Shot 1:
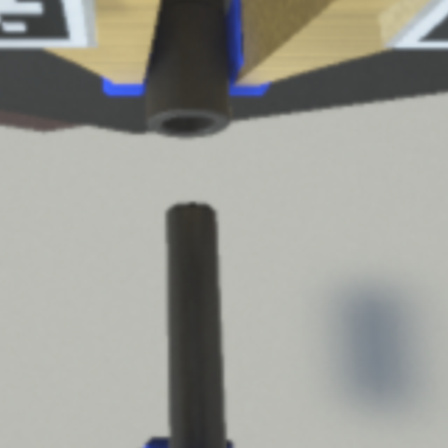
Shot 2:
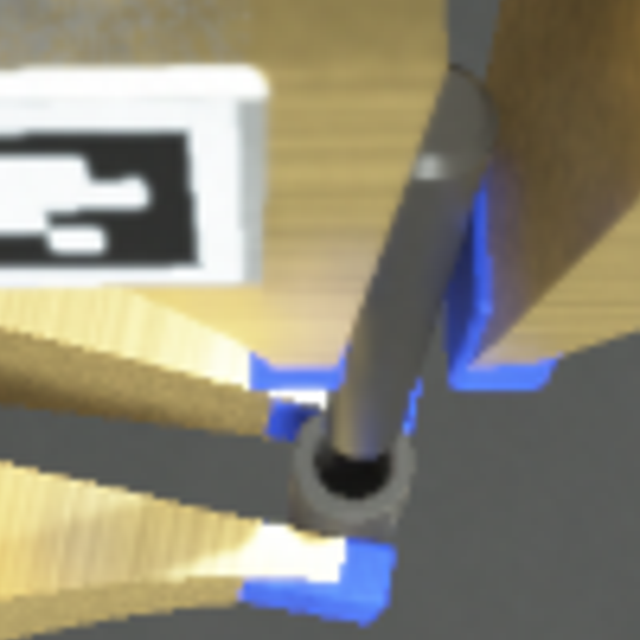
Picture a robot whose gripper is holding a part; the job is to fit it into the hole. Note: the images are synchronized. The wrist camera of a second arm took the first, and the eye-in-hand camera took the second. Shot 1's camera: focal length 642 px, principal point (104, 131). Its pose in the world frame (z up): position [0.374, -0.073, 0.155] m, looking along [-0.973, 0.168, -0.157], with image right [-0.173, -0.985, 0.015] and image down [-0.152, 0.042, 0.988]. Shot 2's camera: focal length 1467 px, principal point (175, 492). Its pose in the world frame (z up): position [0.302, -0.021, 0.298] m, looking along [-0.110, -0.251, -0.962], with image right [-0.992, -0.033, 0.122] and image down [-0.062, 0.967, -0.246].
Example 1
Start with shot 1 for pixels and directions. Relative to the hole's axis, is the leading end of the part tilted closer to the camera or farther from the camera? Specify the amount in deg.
0 degrees
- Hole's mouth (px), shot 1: (188, 125)
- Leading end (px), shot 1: (191, 206)
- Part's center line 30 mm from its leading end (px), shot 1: (196, 401)
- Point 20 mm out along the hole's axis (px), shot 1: (192, 241)
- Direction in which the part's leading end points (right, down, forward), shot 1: [0.02, -0.95, 0.33]
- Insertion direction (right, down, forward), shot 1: [0.02, -0.95, 0.33]
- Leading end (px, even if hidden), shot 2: (361, 423)
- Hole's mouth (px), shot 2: (353, 459)
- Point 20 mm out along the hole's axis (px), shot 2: (365, 406)
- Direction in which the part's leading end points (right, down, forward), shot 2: [0.05, 0.25, 0.97]
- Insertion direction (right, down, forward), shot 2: [0.05, 0.25, 0.97]
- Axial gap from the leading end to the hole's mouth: 14.3 mm
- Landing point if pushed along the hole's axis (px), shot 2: (353, 459)
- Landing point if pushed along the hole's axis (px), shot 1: (188, 125)
